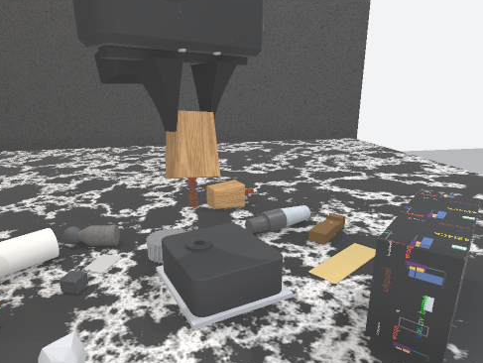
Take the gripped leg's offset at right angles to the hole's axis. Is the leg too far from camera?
No
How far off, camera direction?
19.8 mm too close to the camera.
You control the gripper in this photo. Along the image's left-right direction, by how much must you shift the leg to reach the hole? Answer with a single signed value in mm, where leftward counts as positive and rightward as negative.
-3.2 mm
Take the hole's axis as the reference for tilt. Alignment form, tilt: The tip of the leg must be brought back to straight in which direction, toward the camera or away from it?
The tip must be brought back 15° away from the camera.
